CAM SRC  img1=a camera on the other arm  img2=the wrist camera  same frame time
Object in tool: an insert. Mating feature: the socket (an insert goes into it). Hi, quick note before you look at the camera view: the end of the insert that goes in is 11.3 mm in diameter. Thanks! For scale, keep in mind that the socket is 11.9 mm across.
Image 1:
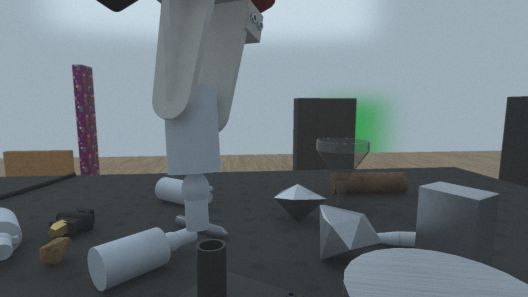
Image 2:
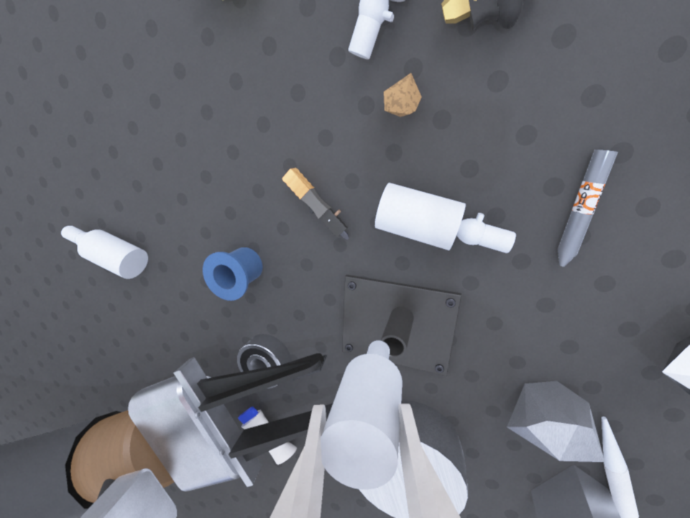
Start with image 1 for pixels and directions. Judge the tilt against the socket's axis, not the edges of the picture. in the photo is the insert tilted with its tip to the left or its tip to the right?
right
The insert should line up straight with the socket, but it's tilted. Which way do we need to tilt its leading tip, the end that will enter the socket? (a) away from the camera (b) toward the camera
a
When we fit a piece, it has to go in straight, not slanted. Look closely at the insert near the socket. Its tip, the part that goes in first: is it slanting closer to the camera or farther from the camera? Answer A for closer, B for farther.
A
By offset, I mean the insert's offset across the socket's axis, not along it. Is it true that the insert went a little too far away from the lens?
No
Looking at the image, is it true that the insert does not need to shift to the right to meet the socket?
No
